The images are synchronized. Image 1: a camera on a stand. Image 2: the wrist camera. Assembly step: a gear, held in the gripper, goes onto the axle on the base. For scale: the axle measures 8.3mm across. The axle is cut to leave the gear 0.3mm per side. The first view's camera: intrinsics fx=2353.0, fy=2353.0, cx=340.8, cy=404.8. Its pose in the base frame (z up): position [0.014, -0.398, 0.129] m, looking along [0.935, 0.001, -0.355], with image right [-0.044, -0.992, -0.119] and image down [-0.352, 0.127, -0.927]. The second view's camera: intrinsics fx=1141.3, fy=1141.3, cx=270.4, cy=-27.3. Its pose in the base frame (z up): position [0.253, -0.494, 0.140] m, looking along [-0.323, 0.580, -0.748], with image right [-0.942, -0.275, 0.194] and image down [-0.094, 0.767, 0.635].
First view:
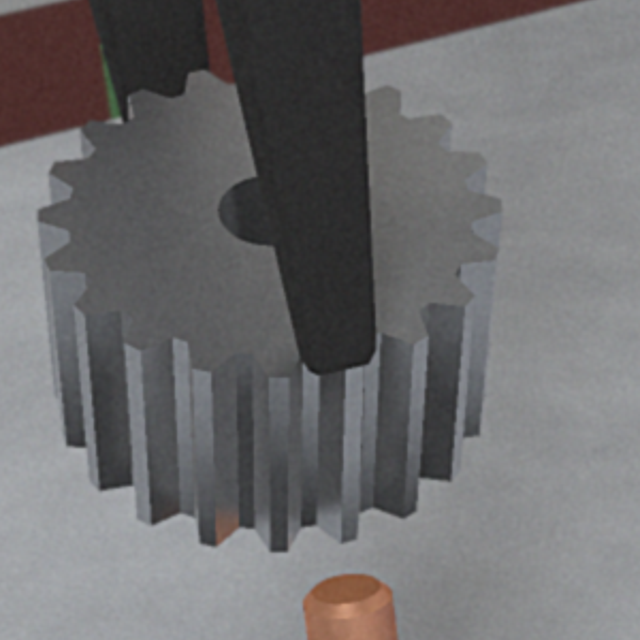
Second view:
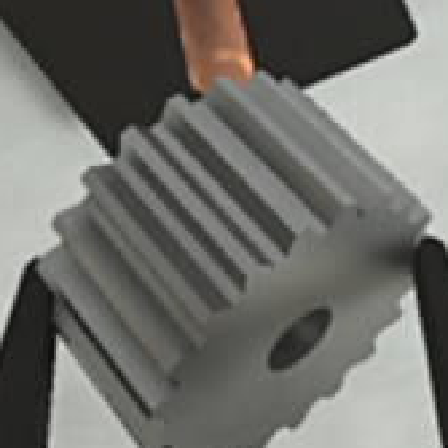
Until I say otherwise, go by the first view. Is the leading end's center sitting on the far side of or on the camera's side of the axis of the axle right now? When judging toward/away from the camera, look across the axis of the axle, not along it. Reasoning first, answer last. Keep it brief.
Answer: The first view: leading end at (271, 386), axle at (346, 588)
The second view: leading end at (183, 208), axle at (222, 77)
Let g be the gap along the axis, d the offset away from the first view's camera, and s the offset to the right in the first view
s ≈ -4.3 mm
In the first view it looks 19.2 mm out along the axis: 0.9 g + 0.43 d = 19.2
In the second view it looks -7.9 mm across the axis (right is positive): -0.92 d + 0.39 s = -7.9
Solving: g = 18.1 mm, d = 6.8 mm
Answer: Far side
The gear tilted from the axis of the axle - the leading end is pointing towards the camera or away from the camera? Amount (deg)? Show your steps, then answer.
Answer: If it were straight, the gear would be seen about 70° from end-on
It's seen about 44° from end-on
Its tail end leans 70 - 44 = 26° towards the camera, so its leading end points away from the camera
Answer: Away, 26 degrees
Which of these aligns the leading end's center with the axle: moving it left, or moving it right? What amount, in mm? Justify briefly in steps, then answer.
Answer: Leading end at (271, 386), axle at (346, 588)
Gap along the axis ≈ 18.0 mm
Pushed straight on, it lands at (296, 564)
Its miss has a component of 46.1 px left
Scale that way ≈ 10.77 px/mm
Offset = 46.1 / 10.77 = 4.3 mm
Answer: Right, 4.3 mm
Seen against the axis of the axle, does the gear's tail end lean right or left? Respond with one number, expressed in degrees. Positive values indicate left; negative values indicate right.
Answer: -6
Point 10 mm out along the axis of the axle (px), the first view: (332, 488)
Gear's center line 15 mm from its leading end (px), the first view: (271, 267)
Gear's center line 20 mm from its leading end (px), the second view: (290, 328)
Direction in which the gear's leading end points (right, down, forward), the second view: [-0.62, -0.53, 0.58]
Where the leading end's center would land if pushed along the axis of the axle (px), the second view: (164, 98)
